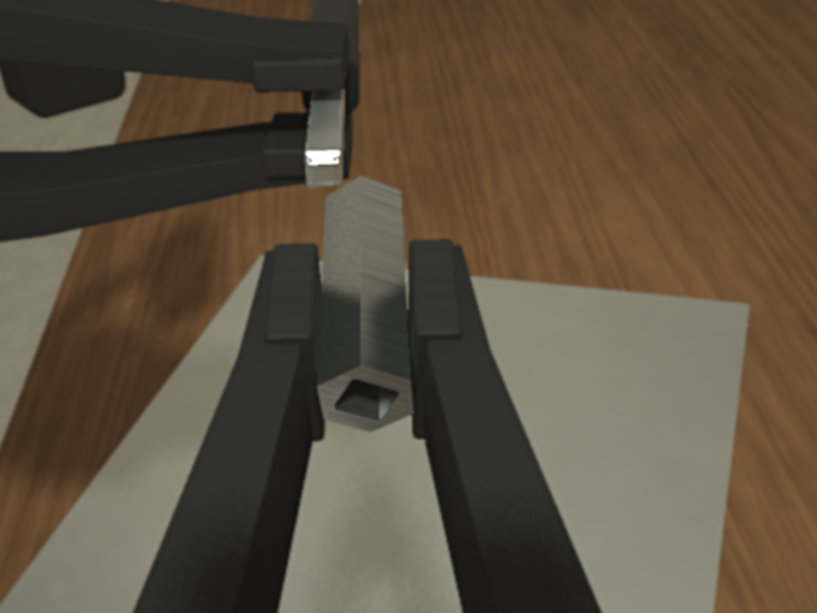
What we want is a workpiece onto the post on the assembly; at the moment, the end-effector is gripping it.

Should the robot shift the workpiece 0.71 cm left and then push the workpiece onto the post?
No. Swing the workpiece's rear end 12° towards the camera, pivoting on its leading end. Turn it 26° counterclockwise, as seen from its rear end. Then make that move, and push it straight on.
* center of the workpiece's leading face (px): [365, 209]
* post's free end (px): [323, 172]
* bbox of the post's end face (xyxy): [307, 157, 339, 186]
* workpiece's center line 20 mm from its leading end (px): [365, 296]
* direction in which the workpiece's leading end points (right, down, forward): [0.00, -0.73, 0.68]
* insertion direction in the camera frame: [0.00, -0.58, 0.82]
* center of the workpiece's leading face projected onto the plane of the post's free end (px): [364, 173]
